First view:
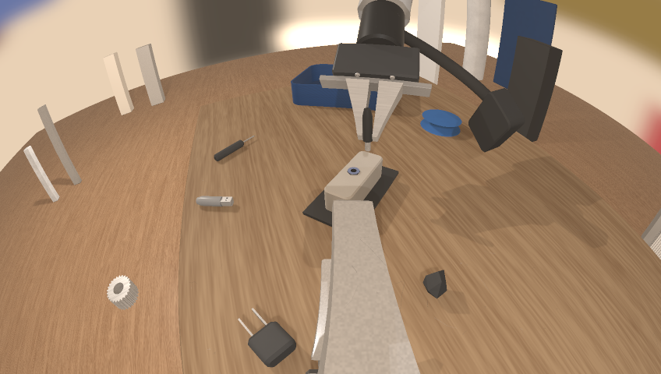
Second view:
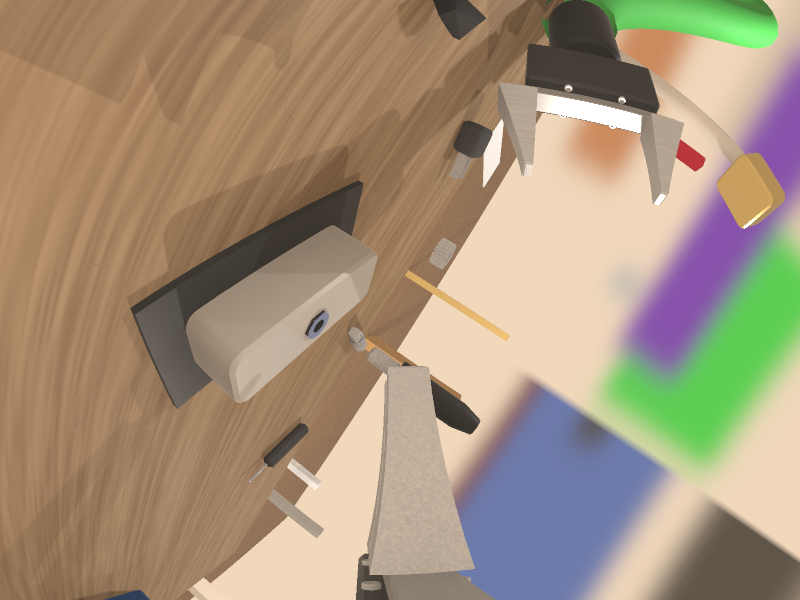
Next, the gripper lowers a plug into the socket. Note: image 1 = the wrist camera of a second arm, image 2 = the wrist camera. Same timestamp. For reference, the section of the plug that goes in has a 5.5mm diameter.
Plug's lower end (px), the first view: (367, 150)
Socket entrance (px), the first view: (353, 170)
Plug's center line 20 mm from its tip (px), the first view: (367, 131)
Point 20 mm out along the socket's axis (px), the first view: (353, 153)
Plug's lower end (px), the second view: (370, 352)
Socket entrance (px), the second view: (318, 326)
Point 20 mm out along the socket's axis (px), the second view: (360, 356)
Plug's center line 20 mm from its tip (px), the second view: (420, 388)
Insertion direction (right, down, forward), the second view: [-0.81, -0.54, 0.23]
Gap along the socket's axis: 24.7 mm
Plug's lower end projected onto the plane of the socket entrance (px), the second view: (313, 311)
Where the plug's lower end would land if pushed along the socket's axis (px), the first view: (366, 171)

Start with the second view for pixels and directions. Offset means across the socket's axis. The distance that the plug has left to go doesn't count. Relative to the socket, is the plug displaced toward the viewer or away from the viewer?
Toward the viewer

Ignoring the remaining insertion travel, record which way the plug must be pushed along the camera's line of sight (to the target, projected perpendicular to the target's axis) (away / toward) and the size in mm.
Away, 12.7 mm

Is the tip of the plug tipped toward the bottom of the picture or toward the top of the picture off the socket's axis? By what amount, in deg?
Up, 1°

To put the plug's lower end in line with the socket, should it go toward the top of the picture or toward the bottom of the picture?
Down

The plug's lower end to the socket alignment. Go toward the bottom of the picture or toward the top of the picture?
Down
